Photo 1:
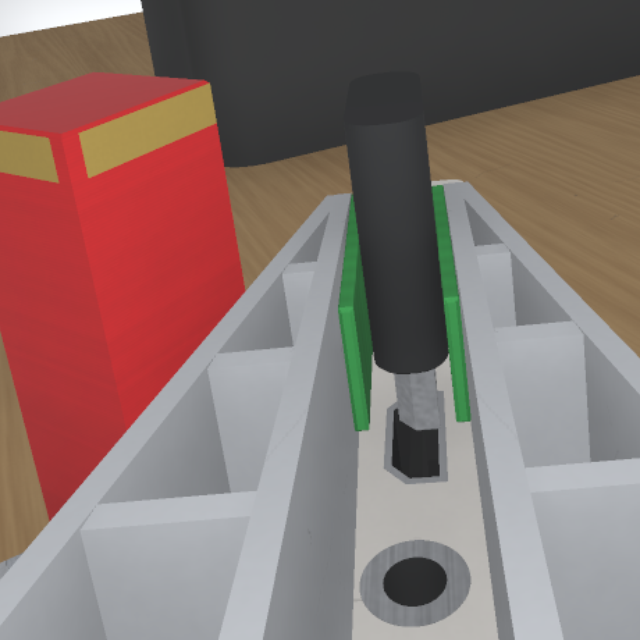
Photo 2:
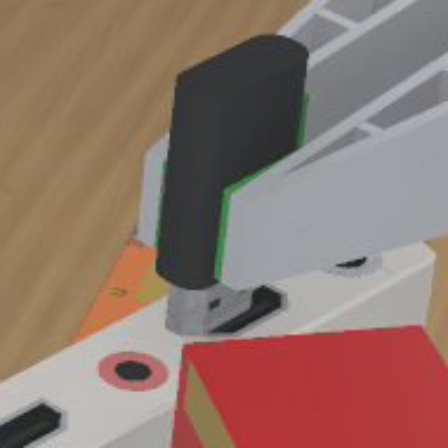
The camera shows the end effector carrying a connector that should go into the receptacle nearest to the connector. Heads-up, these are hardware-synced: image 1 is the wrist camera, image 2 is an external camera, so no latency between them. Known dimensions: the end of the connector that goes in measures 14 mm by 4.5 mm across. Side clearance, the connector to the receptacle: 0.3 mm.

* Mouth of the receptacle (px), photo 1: [415, 435]
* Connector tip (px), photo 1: [418, 395]
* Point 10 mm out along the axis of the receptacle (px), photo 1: [406, 357]
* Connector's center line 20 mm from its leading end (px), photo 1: [400, 240]
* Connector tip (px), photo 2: [212, 316]
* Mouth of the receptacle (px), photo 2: [242, 312]
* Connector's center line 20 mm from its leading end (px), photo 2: [228, 183]
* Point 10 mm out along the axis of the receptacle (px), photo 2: [250, 247]
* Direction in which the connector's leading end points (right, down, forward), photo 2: [-0.03, 0.83, 0.55]
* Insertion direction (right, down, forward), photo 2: [-0.03, 0.83, 0.55]
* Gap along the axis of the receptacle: 0.14 cm
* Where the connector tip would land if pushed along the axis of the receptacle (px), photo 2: [211, 325]
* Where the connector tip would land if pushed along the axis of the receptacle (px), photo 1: [419, 405]

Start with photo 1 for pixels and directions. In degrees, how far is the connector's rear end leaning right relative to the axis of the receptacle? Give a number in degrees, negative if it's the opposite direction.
0

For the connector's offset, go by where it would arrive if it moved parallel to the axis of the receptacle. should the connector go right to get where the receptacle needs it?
no

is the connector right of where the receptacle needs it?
yes

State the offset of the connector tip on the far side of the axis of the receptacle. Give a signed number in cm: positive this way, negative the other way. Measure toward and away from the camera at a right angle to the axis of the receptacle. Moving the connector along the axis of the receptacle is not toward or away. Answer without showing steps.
+0.55

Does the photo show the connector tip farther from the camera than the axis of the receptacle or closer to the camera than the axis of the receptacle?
Farther
